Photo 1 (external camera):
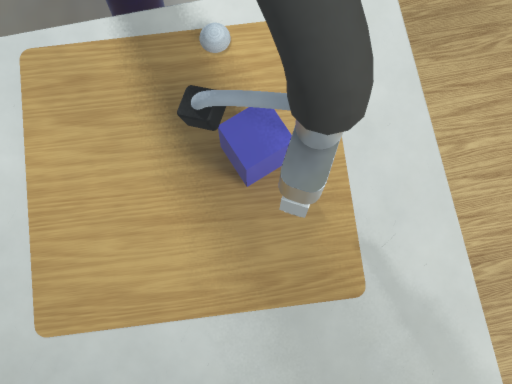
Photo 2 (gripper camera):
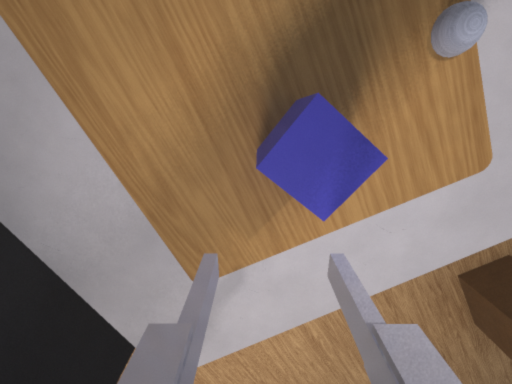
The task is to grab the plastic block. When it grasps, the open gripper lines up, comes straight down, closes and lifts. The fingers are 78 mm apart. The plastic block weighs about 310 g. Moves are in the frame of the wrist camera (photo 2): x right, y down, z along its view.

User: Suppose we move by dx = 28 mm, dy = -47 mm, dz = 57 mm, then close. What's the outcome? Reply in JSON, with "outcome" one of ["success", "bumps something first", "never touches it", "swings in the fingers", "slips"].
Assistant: {"outcome": "slips"}

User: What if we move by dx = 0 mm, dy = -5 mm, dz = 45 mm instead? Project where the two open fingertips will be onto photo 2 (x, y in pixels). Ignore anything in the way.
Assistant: (226, 242) and (312, 242)

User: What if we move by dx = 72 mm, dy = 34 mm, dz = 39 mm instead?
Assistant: (306, 288) and (394, 288)

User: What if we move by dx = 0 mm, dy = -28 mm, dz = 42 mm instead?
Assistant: (226, 217) and (312, 217)

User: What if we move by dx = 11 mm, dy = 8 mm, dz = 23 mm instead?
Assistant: (236, 264) and (332, 264)
